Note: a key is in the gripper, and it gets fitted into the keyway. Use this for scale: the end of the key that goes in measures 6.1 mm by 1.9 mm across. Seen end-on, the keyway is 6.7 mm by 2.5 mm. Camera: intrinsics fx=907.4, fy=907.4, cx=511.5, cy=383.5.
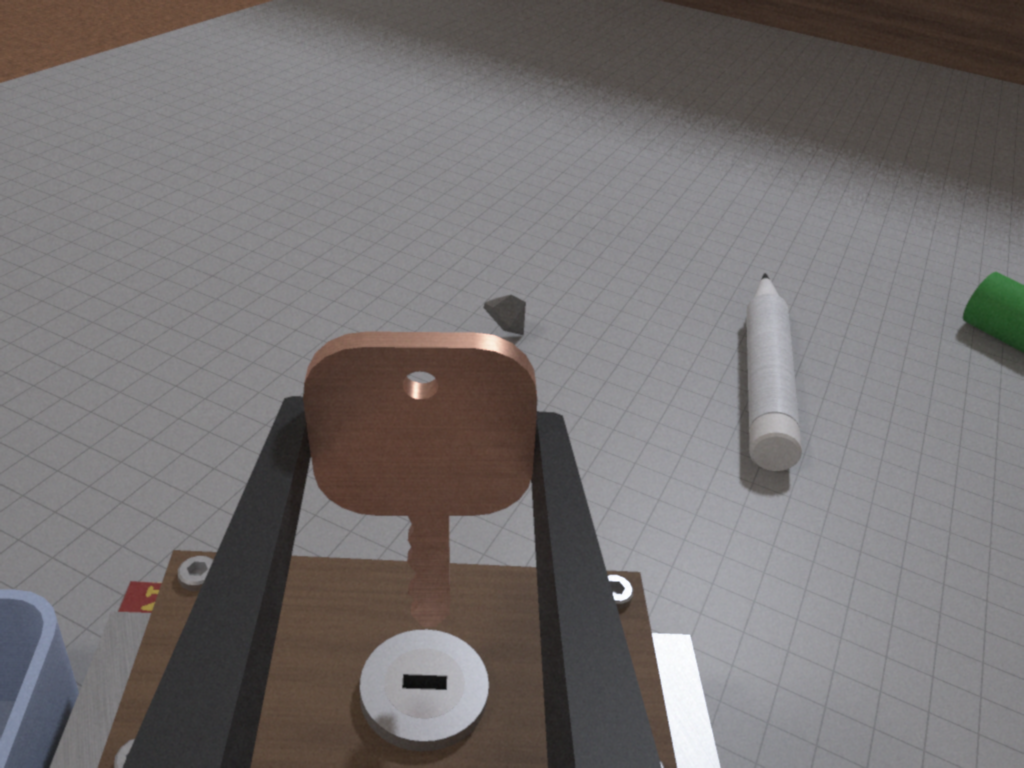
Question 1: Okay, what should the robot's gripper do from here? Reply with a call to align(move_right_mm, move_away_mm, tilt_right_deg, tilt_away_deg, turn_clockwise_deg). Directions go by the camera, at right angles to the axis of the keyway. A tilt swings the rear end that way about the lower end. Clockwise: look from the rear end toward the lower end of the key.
align(0.1, -2.9, 4, 2, 0)

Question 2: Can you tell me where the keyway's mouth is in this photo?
(424,682)

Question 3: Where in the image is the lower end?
(429,621)

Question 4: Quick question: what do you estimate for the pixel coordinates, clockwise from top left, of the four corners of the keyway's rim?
(403,674), (447,675), (446,690), (401,688)

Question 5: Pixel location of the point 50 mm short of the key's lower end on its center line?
(420,345)

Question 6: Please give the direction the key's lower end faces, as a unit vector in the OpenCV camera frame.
[-0.04, 0.78, 0.62]

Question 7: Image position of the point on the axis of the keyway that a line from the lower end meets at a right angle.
(428,637)

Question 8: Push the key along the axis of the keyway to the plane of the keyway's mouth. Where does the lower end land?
(425,666)
